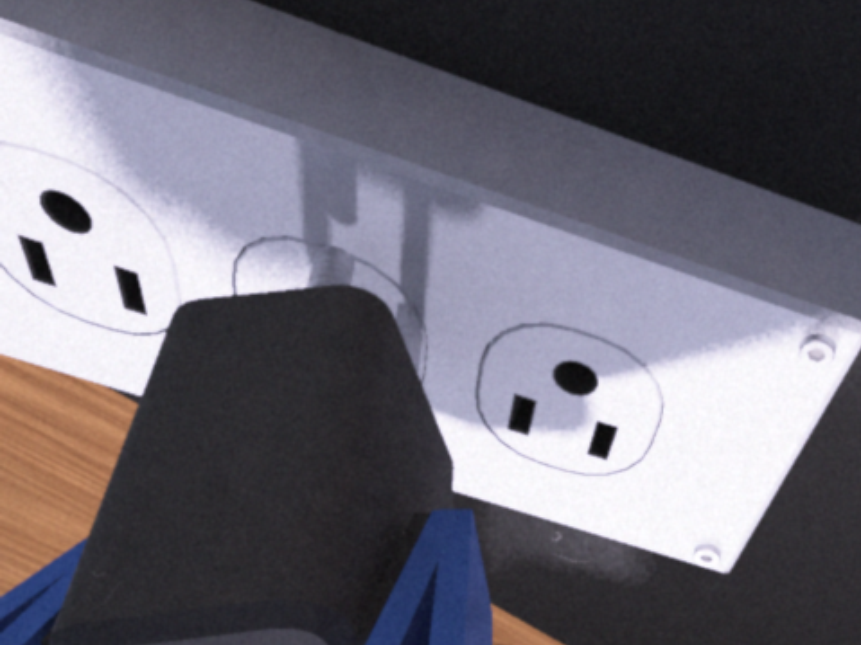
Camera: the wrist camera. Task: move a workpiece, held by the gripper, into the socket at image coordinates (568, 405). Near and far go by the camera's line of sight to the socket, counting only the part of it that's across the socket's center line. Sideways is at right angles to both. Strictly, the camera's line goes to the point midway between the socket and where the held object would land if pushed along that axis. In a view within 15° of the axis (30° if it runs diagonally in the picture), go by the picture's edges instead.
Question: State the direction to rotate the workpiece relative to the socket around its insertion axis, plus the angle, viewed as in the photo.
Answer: clockwise, 19°

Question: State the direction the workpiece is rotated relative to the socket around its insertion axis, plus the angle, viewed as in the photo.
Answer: counterclockwise, 19°

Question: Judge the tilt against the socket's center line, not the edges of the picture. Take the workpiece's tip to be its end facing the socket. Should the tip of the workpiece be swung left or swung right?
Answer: It should be swung right.

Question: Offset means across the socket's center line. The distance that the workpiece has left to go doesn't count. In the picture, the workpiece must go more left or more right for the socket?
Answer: More right

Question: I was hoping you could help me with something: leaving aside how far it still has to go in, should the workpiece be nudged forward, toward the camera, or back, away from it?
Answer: back

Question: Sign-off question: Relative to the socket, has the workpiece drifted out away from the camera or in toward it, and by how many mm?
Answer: In toward the camera, 2.8 mm

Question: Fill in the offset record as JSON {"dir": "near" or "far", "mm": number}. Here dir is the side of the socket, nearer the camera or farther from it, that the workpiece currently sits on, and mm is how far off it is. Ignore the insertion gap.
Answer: {"dir": "near", "mm": 2.8}
